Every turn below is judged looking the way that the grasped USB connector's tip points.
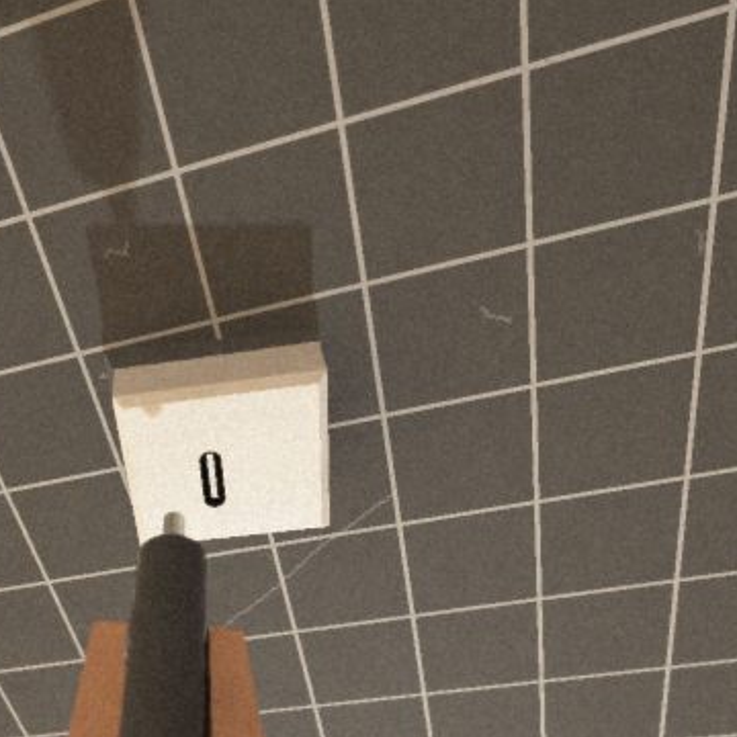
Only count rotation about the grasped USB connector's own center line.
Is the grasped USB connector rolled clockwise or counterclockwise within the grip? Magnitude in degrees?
counterclockwise, 4°
